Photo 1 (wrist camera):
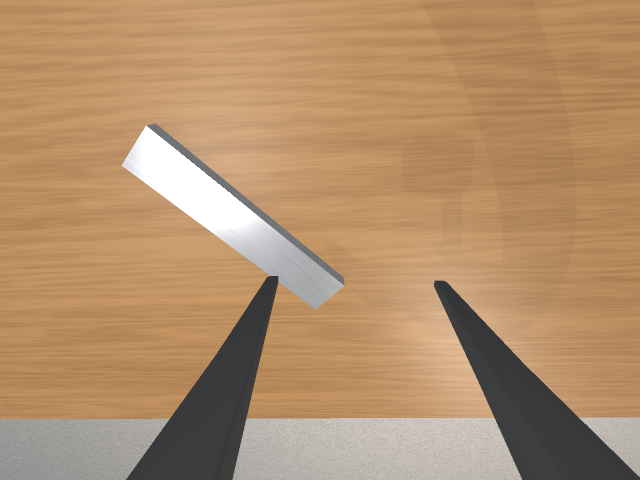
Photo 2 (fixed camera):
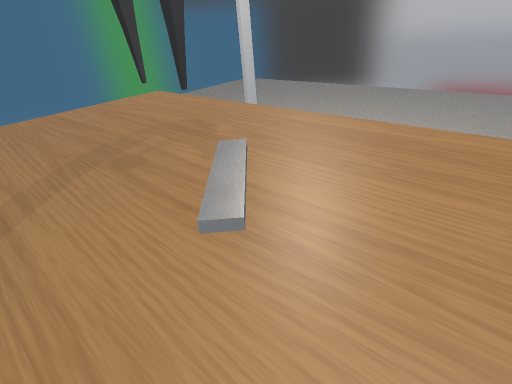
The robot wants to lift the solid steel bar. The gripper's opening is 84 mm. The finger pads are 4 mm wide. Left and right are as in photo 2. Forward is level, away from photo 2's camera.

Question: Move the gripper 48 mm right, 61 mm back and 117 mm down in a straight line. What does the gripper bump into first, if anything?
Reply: The solid steel bar
